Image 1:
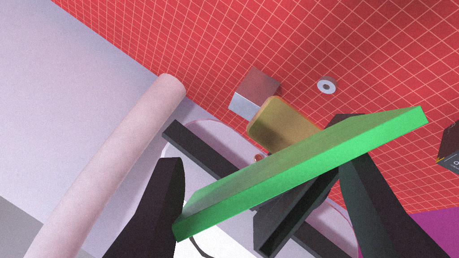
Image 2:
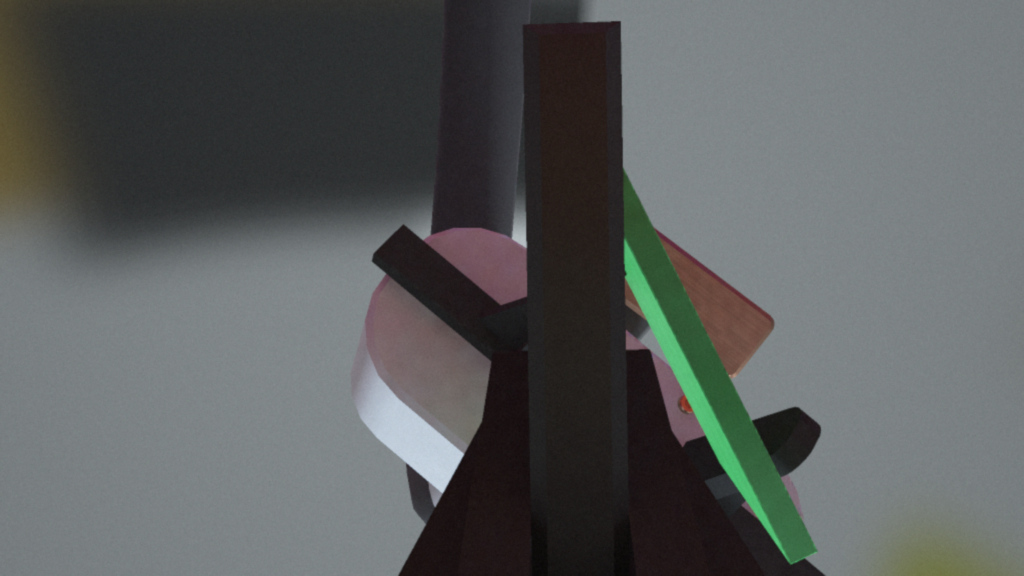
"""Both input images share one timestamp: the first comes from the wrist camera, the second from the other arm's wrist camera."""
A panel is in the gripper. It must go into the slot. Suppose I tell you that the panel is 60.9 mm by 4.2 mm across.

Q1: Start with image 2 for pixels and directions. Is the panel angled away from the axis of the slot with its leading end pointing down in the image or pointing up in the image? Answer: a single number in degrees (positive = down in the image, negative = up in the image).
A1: 4
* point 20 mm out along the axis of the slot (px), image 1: (329, 203)
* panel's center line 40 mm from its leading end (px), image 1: (293, 171)
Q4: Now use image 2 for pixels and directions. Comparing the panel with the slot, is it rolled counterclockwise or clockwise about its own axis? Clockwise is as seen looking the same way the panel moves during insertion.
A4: clockwise
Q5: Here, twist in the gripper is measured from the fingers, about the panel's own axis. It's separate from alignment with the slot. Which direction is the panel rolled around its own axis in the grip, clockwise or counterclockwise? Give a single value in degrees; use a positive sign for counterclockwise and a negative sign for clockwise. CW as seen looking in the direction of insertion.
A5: 23
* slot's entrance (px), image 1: (316, 189)
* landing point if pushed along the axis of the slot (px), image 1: (274, 158)
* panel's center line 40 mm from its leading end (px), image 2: (665, 327)
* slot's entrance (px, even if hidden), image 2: (568, 368)
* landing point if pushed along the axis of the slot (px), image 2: (713, 370)
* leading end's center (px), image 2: (707, 366)
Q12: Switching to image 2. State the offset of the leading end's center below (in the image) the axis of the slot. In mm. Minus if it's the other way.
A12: 0.1
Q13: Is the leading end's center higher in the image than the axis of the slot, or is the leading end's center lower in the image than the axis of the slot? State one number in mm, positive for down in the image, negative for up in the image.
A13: 0.1
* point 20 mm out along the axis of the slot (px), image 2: (566, 353)
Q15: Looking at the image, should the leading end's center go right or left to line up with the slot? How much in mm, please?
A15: left, 19.2 mm
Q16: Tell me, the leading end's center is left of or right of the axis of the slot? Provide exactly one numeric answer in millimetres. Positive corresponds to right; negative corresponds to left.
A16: 19.2
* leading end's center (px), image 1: (274, 159)
